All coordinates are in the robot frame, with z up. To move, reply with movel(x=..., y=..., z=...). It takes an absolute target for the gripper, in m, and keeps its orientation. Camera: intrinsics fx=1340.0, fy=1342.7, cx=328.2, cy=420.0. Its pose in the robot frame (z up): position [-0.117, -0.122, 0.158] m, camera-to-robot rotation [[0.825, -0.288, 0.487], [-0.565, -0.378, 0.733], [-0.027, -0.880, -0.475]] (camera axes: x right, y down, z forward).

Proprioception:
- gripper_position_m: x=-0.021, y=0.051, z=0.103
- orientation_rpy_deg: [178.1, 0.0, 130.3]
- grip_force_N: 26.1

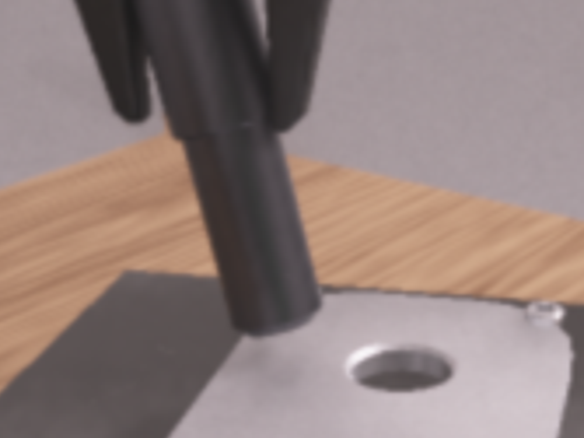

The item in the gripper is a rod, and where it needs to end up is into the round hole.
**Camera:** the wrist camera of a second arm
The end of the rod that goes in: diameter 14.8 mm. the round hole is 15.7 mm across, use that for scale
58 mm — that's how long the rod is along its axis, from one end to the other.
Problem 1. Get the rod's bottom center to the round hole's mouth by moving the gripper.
movel(x=-0.009, y=0.035, z=0.098)
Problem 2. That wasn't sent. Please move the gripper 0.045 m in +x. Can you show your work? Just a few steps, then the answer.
Now at x=-0.021, y=0.051, z=0.103
Move by x=0.045, y=0.000, z=0.000
x: -0.021 + 0.045 = 0.024
y: 0.051 + 0.000 = 0.051
z: 0.103 + 0.000 = 0.103
Answer: movel(x=0.024, y=0.051, z=0.103)
